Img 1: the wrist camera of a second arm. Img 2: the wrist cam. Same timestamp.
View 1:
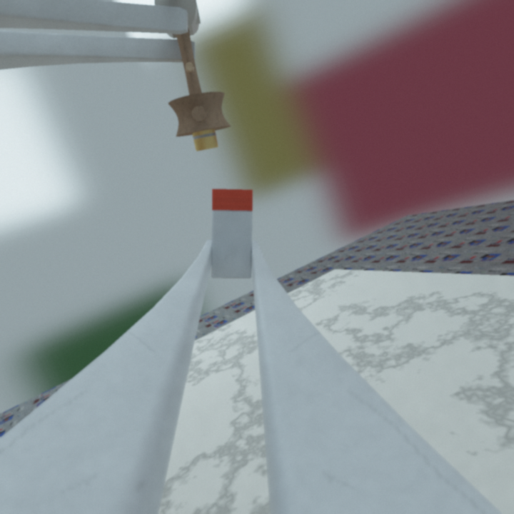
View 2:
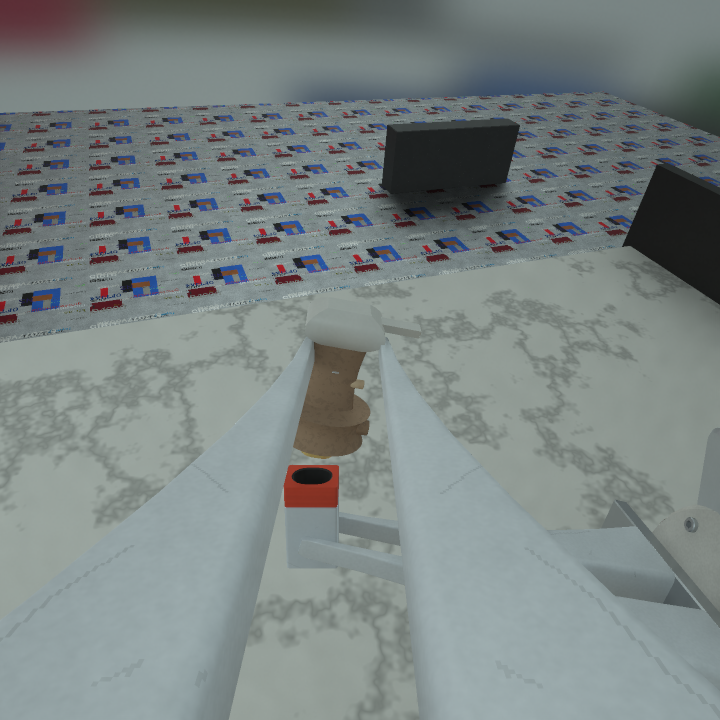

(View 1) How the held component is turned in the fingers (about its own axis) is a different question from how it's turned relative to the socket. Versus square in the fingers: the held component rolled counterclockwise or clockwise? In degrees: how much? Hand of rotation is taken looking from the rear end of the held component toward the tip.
1 degree counterclockwise
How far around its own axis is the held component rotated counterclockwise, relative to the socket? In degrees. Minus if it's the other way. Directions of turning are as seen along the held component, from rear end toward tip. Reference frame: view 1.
+3
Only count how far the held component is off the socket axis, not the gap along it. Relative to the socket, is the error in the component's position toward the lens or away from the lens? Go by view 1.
Toward the lens
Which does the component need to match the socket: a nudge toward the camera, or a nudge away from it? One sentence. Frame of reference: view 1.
It needs a nudge away from the camera.
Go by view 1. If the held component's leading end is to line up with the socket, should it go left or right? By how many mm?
8 mm right
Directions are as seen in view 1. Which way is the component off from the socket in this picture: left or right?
left
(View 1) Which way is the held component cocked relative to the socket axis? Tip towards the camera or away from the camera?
away
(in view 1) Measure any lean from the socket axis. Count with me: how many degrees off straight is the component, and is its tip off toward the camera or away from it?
11 degrees, away from the camera.
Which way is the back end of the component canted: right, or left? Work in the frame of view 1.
It's canted left.
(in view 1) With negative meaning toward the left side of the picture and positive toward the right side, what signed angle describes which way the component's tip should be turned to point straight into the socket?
-13°
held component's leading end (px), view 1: (207, 149)
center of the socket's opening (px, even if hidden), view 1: (232, 191)
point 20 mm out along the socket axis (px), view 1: (233, 128)
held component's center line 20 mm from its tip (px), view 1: (192, 81)
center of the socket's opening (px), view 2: (312, 475)
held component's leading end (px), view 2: (317, 449)
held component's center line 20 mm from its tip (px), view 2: (331, 388)
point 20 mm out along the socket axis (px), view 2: (310, 411)
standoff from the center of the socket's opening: 13 mm
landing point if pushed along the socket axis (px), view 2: (317, 491)
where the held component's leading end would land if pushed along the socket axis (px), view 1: (207, 190)
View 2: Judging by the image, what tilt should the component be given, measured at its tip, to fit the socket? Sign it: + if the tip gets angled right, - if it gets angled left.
11°
